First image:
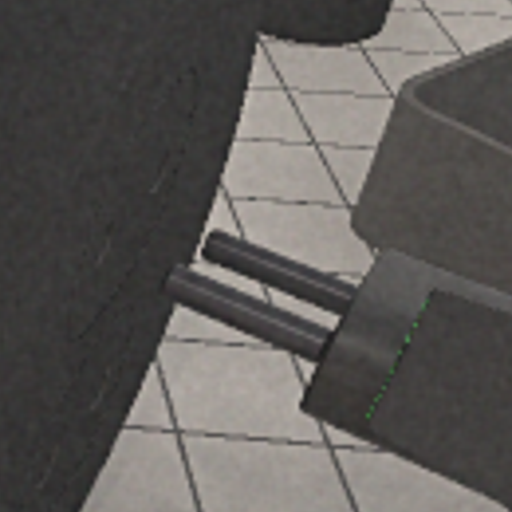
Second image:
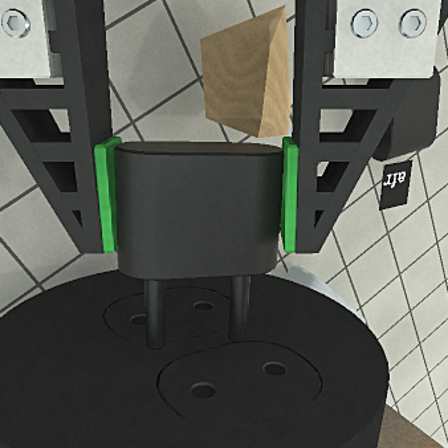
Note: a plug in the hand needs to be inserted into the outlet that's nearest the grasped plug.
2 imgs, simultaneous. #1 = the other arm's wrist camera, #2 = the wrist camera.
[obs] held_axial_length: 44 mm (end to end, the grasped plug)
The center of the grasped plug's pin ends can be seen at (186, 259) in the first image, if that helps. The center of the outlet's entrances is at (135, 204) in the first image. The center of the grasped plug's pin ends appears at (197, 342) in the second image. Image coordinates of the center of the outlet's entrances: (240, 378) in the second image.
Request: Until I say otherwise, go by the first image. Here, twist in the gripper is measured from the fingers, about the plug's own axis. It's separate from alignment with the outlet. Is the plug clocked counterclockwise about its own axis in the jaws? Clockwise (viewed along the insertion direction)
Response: Yes

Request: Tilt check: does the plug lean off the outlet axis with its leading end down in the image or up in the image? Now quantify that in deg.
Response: 2.7 deg up

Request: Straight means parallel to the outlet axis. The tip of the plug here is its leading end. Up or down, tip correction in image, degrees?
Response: Down 2.7°

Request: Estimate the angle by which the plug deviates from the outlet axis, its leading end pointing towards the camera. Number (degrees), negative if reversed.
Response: 0.0

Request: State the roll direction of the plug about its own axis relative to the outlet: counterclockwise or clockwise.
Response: Clockwise

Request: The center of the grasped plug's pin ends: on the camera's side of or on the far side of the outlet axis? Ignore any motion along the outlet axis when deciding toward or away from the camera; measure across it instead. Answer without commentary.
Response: Far side

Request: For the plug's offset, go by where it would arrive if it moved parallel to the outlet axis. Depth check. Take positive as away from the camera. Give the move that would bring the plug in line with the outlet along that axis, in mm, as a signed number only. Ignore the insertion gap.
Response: -10.4
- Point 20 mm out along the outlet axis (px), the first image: (308, 266)
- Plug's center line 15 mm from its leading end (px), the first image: (309, 311)
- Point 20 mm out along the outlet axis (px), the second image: (245, 299)
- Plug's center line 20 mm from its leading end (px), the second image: (199, 260)
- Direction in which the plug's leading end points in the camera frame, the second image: [-0.05, 0.93, 0.37]
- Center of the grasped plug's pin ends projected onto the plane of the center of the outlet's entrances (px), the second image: (196, 366)
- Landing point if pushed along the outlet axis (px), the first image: (137, 241)

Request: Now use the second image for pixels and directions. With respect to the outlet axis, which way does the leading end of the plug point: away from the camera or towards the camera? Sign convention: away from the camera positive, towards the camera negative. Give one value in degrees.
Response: -2.7

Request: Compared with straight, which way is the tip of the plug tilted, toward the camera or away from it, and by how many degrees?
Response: Toward the camera, 2.7°
